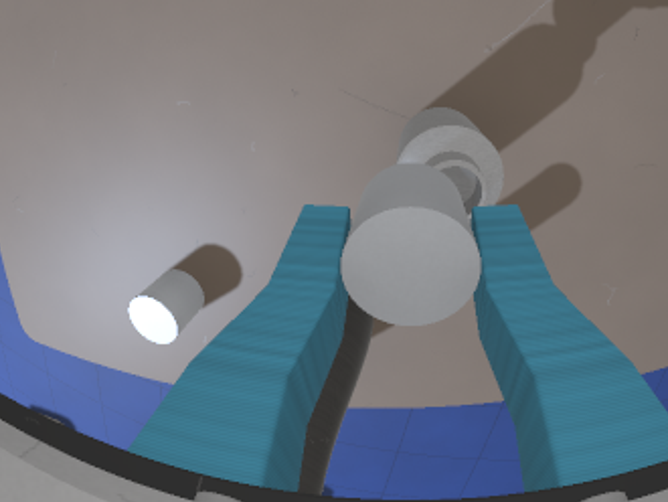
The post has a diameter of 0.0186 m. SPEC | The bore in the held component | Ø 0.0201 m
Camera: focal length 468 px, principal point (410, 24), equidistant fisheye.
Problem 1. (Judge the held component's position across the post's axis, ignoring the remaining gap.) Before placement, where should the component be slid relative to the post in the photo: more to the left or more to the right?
It should be slid more to the right.

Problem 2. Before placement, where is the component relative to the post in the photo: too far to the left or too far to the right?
It's too far to the left.

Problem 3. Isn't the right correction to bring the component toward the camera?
No

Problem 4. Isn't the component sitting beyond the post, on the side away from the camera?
No
